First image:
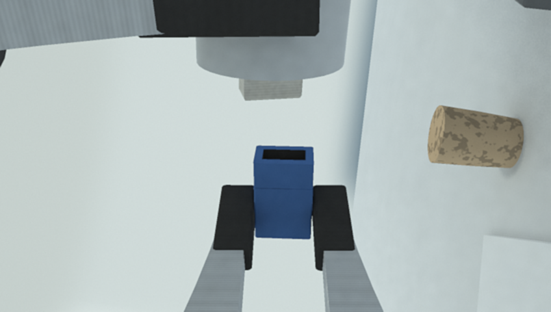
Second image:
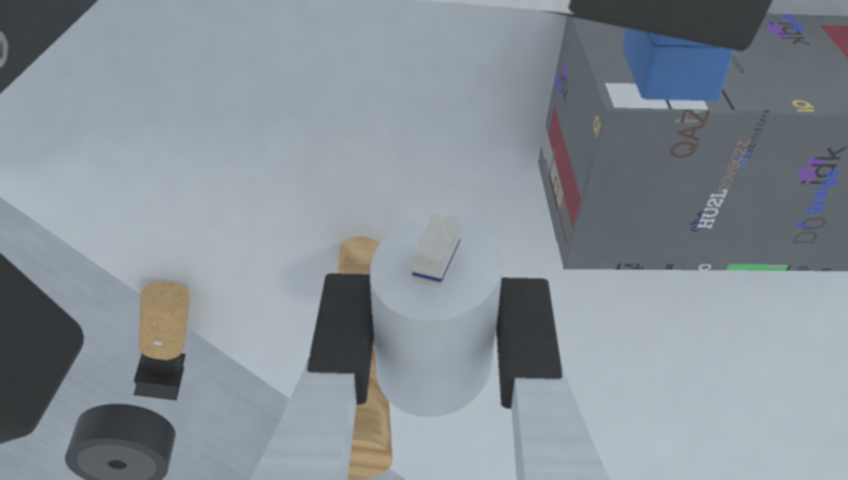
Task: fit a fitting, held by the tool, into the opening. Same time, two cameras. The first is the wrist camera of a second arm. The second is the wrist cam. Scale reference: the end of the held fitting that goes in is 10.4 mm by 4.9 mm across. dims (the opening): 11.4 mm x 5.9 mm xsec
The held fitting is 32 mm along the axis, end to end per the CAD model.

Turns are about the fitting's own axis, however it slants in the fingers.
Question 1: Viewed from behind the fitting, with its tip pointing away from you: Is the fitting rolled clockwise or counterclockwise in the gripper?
counterclockwise
